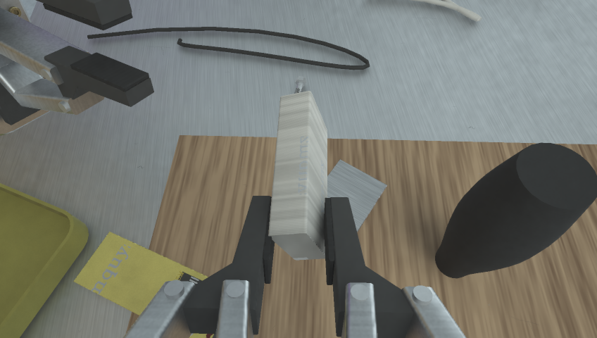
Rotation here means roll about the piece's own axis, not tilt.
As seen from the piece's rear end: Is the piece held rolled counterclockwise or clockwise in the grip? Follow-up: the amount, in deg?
Counterclockwise, 18°
